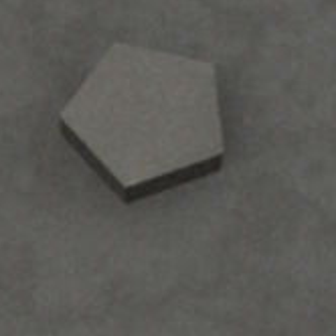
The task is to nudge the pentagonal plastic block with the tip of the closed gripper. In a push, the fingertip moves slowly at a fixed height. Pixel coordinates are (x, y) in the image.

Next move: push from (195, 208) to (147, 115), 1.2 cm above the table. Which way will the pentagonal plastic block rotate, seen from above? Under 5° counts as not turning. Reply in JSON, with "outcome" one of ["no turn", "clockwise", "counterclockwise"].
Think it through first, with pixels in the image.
In the image, it goes mostly up.
The center of mass is at (146, 120). Projected to the push's height, it's at (146, 115).
The push's line passes through the center of mass.
Pushing up, through the center of mass, slides it with almost no turn.
Answer: {"outcome": "no turn"}
